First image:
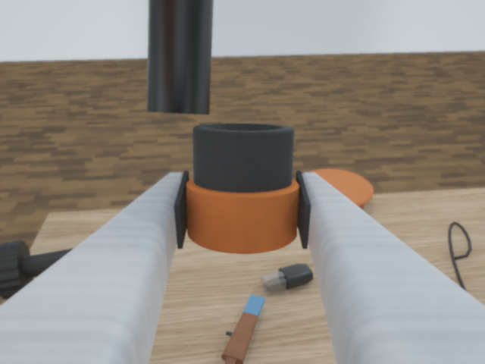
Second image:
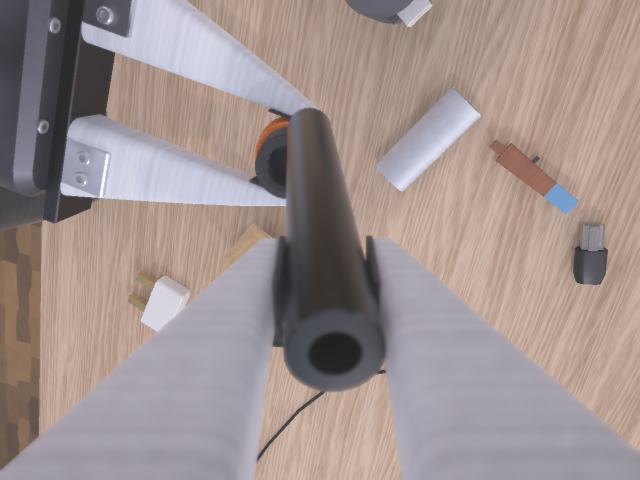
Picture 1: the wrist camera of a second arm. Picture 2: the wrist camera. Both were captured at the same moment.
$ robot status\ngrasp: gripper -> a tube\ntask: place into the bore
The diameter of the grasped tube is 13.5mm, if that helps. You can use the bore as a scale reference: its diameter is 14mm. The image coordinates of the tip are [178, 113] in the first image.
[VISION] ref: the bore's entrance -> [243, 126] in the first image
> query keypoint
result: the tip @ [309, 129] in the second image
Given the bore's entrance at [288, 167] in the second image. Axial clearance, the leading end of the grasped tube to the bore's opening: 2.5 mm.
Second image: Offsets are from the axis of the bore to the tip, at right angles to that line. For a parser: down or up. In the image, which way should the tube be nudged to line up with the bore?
down
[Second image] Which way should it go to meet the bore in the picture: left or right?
Left
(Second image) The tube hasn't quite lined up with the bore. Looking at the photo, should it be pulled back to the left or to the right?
It should be pulled back to the left.
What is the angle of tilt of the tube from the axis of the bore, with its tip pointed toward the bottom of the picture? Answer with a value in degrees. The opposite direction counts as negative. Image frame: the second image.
-3
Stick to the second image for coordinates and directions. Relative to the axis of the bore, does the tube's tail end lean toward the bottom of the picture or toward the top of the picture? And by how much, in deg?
Down, 3°
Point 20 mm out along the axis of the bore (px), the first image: [244, 27]
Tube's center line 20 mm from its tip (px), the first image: [180, 17]
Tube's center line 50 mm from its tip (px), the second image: [316, 190]
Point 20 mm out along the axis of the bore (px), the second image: [284, 187]
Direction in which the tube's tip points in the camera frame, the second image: [-0.05, -0.45, 0.89]
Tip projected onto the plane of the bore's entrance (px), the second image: [309, 128]
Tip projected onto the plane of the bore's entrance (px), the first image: [178, 124]
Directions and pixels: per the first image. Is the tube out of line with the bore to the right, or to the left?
left
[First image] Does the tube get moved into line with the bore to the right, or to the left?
right
